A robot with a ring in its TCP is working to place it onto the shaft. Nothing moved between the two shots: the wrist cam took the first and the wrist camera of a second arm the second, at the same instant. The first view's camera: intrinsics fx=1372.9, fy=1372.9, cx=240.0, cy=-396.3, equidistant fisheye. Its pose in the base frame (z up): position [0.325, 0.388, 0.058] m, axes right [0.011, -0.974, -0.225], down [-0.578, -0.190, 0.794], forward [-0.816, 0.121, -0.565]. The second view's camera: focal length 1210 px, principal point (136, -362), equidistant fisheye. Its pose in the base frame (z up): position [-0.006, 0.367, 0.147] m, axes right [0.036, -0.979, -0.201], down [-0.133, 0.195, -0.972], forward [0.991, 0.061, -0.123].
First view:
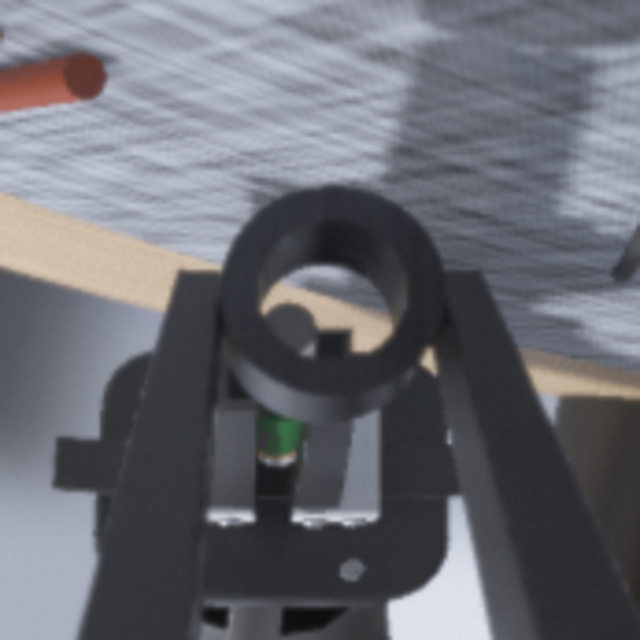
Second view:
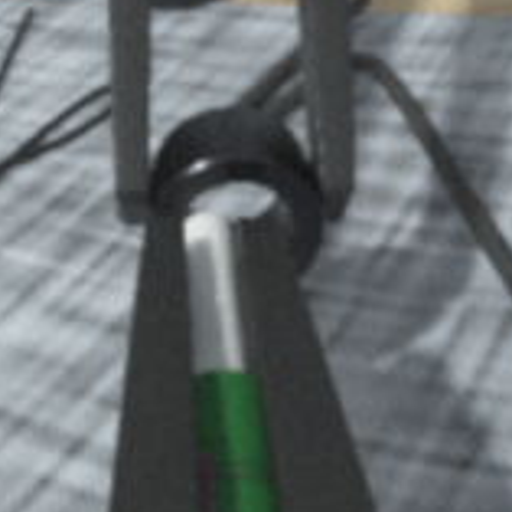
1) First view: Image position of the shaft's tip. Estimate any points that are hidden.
(288, 328)
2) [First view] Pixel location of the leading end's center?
(324, 327)
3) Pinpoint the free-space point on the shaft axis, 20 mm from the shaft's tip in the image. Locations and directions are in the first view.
(293, 290)
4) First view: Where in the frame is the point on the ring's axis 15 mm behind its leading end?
(330, 299)
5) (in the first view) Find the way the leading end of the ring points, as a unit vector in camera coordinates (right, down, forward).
[0.01, 0.68, 0.73]
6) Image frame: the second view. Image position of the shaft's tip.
(206, 234)
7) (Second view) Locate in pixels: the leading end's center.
(237, 234)
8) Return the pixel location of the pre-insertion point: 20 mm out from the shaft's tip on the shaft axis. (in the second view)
(201, 177)
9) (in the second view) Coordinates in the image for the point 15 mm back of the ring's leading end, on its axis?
(231, 191)
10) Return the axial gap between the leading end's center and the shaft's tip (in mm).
0
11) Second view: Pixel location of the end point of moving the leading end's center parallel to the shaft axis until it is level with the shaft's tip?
(237, 234)
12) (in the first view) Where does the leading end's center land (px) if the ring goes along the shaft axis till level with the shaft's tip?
(324, 327)
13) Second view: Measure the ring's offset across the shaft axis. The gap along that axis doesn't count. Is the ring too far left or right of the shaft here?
right
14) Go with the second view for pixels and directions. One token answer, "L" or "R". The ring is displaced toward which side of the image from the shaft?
R
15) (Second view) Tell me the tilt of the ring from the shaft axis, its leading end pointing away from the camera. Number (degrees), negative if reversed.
0
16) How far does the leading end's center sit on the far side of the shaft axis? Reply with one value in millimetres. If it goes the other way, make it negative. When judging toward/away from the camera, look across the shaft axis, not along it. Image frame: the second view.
+1
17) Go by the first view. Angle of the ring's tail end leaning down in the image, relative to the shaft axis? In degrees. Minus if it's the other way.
0
